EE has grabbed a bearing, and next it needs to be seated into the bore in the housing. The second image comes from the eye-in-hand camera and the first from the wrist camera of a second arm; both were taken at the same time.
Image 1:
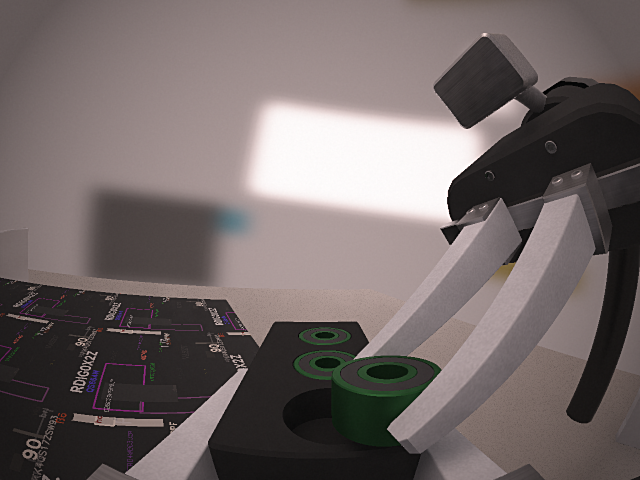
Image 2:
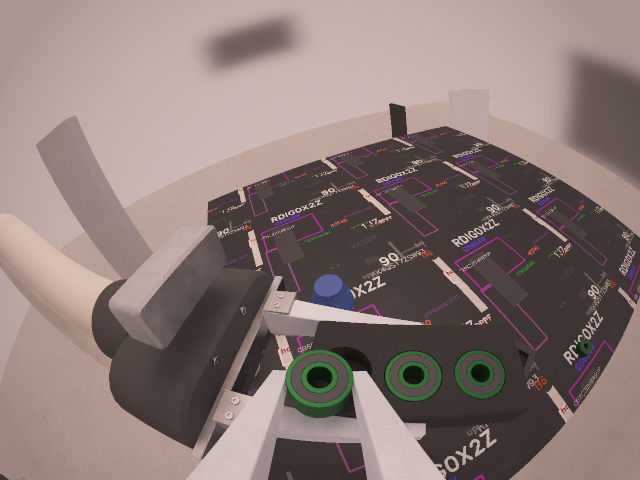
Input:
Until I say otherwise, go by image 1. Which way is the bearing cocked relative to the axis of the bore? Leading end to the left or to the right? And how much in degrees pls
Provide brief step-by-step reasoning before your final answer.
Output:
Leading end at (384, 416)
10 mm back along its center line: (386, 382)
If it were straight, that would be at (389, 384)
The difference has a component of 1.8 px to the left
At about 4.06 px/mm, that's 1.8 / 4.06 = 0.4 mm
Its rear end leans asin(0.4 / 10) = 2° that way, so its leading end points to the right
=> 2° right
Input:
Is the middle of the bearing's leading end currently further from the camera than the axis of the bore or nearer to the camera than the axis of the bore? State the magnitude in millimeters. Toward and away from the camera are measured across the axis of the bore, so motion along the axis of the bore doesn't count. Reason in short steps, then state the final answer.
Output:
Image 1: leading end at (384, 416), bore at (332, 412)
Image 2: leading end at (319, 390), bore at (342, 370)
Let g be the gap along the axis, d the offset away from image 1's camera, and s the offset to the right in image 1
s ≈ 14.1 mm
In image 1 it looks -1.4 mm out along the axis: 0.8 g + 0.59 d - 0.07 s = -1.4
In image 2 it looks -10.7 mm across the axis (right is positive): 0.9 d - 0.43 s = -10.7
Solving: g = 3.3 mm, d = -5.2 mm
=> 5.2 mm nearer
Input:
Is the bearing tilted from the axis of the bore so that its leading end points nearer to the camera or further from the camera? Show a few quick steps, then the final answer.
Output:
If it were straight, the bearing would be seen about 53° from end-on
It's seen about 59° from end-on
Its rear end leans 59 - 53 = 6° further from the camera, so its leading end points nearer to the camera
=> nearer
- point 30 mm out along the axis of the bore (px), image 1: (334, 312)
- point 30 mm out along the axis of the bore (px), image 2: (337, 334)
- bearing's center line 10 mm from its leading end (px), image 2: (319, 380)
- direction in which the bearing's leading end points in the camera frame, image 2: [0.00, 0.83, 0.56]
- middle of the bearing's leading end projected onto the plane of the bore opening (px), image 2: (320, 392)
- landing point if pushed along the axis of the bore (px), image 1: (383, 425)
